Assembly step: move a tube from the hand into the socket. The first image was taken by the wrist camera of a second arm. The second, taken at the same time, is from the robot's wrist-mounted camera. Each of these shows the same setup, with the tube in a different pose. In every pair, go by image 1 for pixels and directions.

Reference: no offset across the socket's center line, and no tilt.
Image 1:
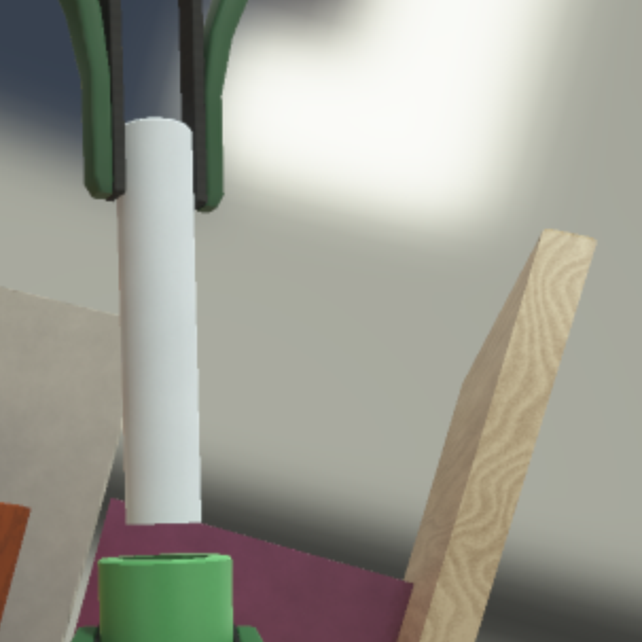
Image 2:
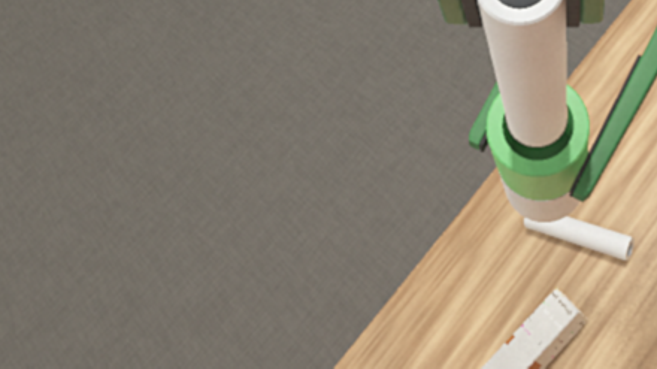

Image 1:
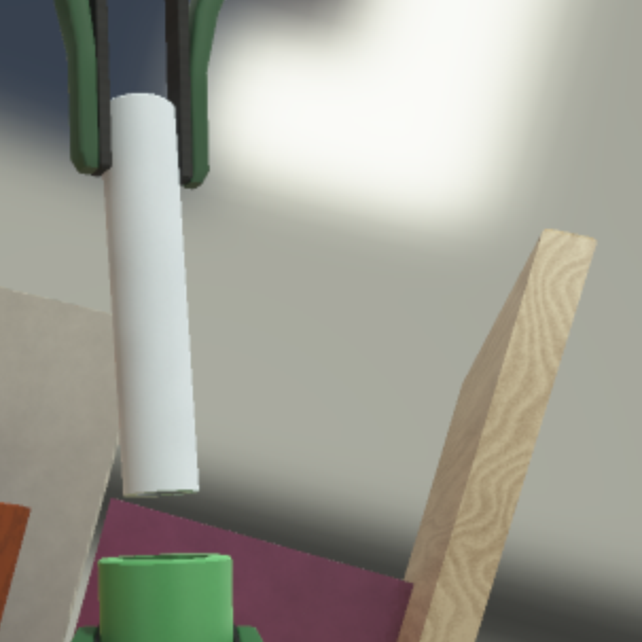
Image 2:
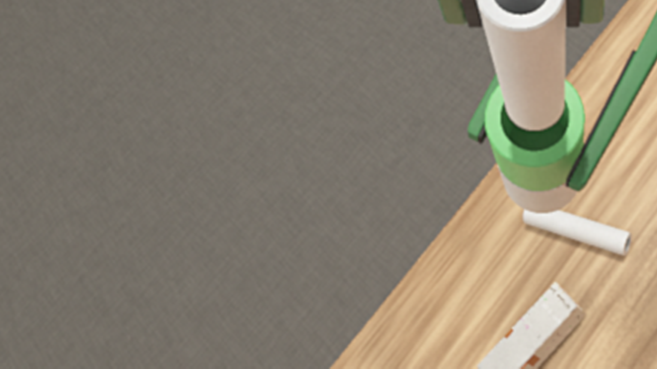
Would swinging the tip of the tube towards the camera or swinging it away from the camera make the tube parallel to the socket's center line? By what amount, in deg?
3° away
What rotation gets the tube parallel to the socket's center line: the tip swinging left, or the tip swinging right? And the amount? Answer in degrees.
2° left
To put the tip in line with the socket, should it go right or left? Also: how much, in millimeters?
0.3 mm right

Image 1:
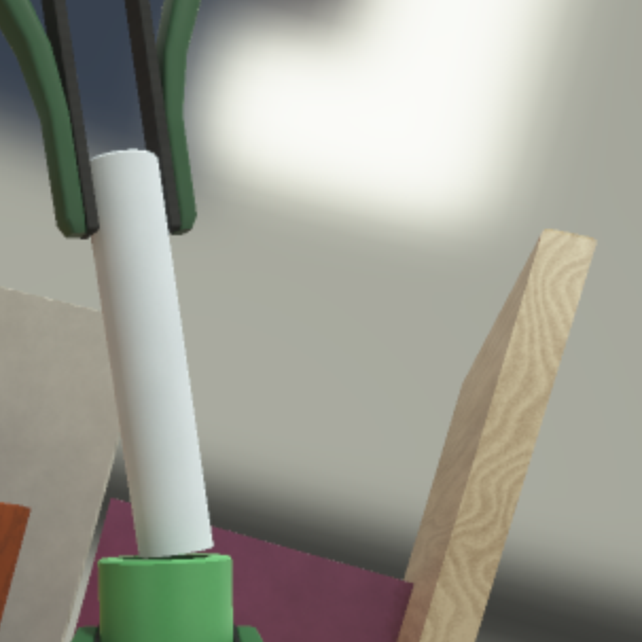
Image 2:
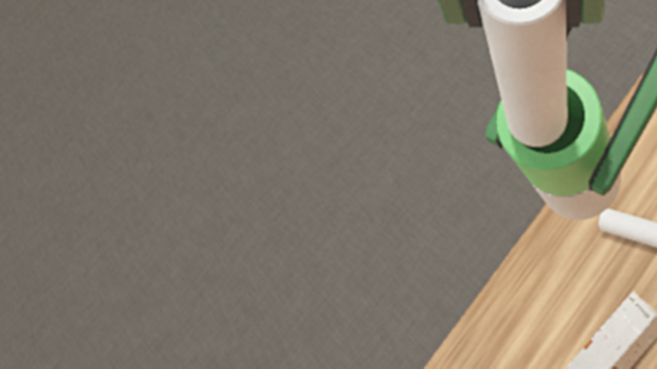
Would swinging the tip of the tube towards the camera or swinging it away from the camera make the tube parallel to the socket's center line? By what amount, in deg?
3° towards
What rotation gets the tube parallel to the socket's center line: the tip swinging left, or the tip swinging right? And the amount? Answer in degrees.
7° left
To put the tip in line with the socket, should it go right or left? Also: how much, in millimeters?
1.9 mm left

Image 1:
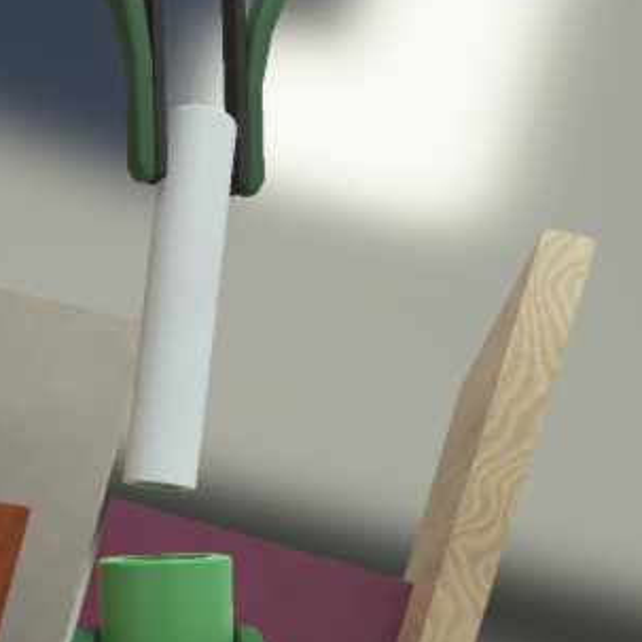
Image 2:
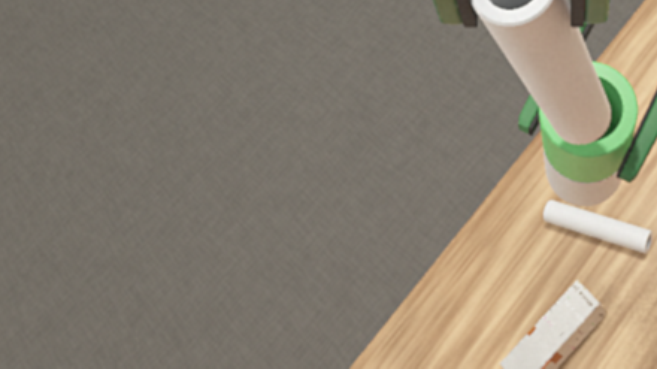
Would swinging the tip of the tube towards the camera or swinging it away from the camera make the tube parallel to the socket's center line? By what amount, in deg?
5° away
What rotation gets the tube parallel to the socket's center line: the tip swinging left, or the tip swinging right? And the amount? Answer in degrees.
8° right
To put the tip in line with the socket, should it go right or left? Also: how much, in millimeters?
0.6 mm right
